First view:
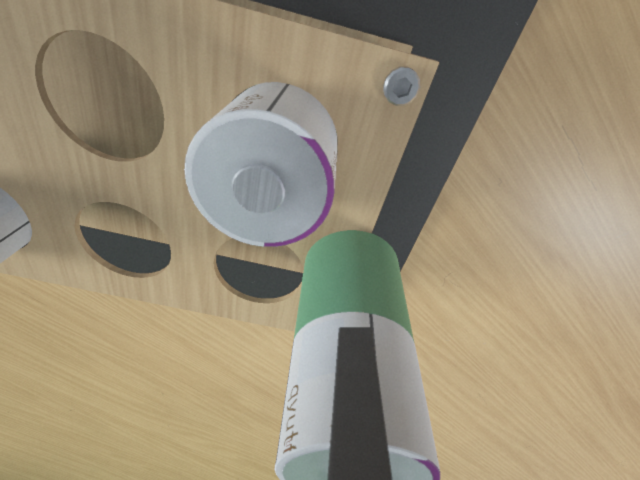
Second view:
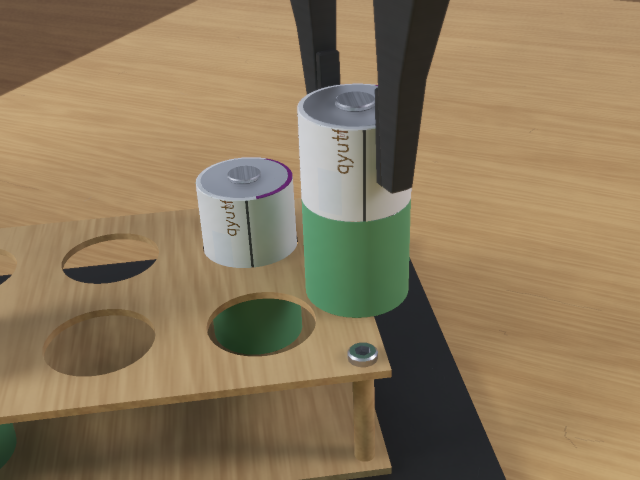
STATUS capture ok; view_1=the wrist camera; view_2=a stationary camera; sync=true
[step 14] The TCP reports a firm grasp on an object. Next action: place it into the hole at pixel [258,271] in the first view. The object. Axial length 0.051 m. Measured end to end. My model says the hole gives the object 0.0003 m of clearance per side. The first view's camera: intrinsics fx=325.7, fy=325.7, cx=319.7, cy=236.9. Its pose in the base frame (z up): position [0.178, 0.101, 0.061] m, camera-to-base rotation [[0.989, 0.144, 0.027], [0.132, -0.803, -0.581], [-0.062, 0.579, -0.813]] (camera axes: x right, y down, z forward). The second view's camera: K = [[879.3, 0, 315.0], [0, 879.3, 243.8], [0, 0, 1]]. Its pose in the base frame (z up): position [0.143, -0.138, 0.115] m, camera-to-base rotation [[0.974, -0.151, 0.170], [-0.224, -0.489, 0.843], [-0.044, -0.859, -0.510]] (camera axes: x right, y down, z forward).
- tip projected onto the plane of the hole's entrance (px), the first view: [350, 265]
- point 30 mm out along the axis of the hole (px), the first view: [229, 363]
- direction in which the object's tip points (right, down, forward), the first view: [0.06, -0.60, 0.80]
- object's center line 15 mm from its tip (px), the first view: [351, 308]
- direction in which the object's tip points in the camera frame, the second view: [0.03, 0.85, 0.53]
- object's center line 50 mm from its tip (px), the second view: [355, 104]

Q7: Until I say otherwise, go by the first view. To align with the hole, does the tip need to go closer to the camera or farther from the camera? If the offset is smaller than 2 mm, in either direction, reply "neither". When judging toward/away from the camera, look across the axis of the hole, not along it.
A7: farther

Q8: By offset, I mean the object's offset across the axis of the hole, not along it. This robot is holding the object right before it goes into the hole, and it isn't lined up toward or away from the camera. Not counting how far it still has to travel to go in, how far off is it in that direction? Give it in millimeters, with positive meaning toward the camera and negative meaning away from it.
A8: +7 mm
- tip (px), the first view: [350, 266]
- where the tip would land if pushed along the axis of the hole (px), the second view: [356, 289]
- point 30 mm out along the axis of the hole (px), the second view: [251, 213]
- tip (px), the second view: [356, 288]
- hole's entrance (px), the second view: [261, 322]

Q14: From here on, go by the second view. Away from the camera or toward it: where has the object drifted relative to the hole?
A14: Away from it
